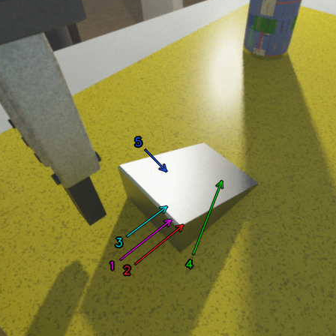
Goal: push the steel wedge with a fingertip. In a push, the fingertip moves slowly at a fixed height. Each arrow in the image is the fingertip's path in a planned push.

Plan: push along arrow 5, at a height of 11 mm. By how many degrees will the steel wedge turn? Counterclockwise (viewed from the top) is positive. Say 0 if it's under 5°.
0
